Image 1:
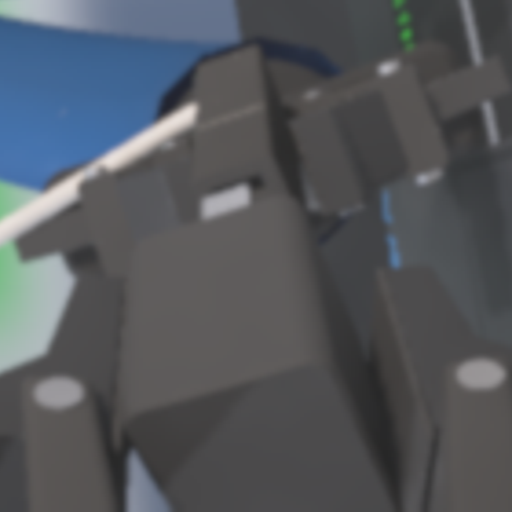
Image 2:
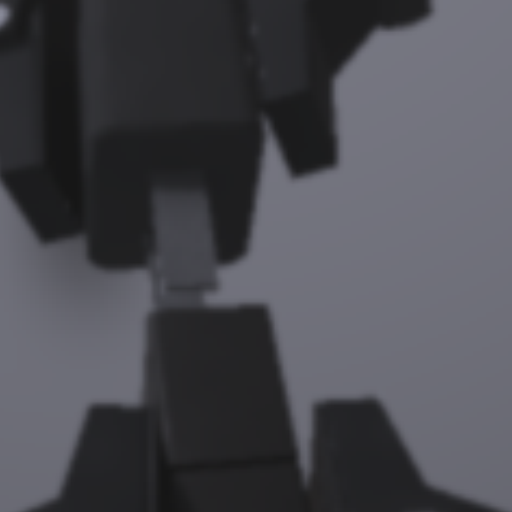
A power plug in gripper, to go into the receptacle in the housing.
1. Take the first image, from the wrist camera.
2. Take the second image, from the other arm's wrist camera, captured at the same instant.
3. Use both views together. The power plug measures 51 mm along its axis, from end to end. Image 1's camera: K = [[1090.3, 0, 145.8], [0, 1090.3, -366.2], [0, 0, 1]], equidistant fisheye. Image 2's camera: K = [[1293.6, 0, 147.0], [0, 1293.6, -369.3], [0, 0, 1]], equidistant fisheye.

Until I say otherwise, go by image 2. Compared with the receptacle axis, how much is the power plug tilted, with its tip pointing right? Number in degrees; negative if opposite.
-1
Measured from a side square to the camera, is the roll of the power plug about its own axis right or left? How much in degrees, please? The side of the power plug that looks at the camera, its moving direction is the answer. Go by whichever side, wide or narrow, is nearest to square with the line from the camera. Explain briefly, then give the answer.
Across its tip, its midline runs from (159, 323) to (214, 320)
Square to the camera, that would run from (159, 325) to (214, 319)
So it's rolled about 7° right
Answer: Right, 7 degrees
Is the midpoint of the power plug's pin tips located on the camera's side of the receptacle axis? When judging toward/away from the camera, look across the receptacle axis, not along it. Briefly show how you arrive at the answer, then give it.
Image 2: tip at (187, 322), receptacle at (202, 362)
Image 1: tip at (242, 230), receptacle at (254, 225)
Let g be the gap along the axis, d the offset away from image 2's camera, and s the offset to the right in image 2
s ≈ -1.0 mm
In image 2 it looks 5.1 mm out along the axis: 0.82 g - 0.57 d = 5.1
In image 1 it looks 0.6 mm out along the axis: 0.48 g - 0.87 d - 0.13 s = 0.6
Solving: g = 9.5 mm, d = 4.7 mm
Answer: No
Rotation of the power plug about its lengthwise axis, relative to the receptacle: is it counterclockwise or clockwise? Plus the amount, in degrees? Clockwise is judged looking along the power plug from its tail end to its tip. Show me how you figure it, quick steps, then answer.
Across its tip, its midline runs from (159, 323) to (214, 320)
Matched to the receptacle, that would run from (159, 323) to (214, 320)
So it's rolled about 0°
Answer: 0 degrees
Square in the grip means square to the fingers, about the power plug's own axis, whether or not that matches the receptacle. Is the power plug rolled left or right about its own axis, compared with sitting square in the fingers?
Right
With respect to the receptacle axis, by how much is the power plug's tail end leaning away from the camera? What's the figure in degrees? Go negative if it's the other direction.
-3
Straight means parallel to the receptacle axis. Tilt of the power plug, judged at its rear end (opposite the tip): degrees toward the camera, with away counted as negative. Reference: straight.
3°
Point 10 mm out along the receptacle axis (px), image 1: (257, 258)
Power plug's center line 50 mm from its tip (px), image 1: (268, 478)
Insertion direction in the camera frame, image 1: [0.06, 0.05, 1.00]
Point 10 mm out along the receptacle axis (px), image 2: (191, 293)
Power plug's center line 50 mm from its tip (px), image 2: (153, 32)
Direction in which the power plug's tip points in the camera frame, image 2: [0.07, 0.43, -0.90]
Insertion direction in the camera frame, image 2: [0.09, 0.38, -0.92]
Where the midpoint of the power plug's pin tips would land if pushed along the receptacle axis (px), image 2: (196, 386)
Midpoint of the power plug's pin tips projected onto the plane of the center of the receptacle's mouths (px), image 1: (241, 200)
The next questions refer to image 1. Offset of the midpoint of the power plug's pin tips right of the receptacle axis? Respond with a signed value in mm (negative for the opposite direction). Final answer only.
-1.7
